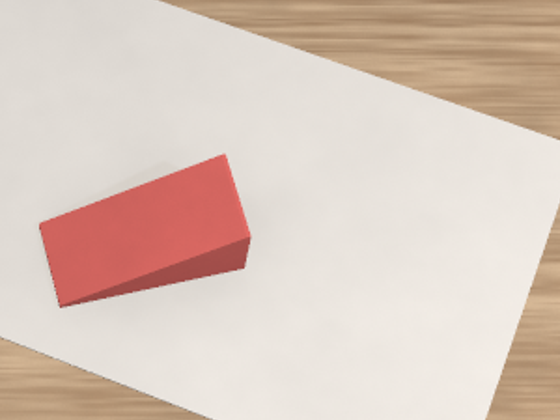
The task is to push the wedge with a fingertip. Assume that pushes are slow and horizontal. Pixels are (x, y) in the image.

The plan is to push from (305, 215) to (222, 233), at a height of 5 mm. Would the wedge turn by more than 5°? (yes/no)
no
